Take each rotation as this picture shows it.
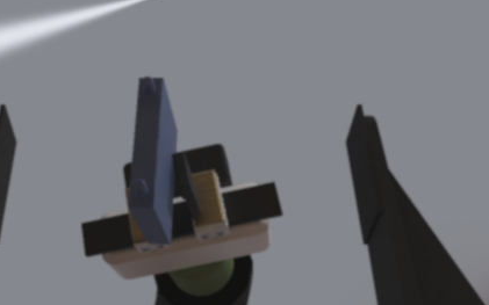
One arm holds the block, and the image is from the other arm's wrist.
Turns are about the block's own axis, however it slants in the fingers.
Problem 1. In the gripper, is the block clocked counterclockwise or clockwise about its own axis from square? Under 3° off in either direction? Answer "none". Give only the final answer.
clockwise
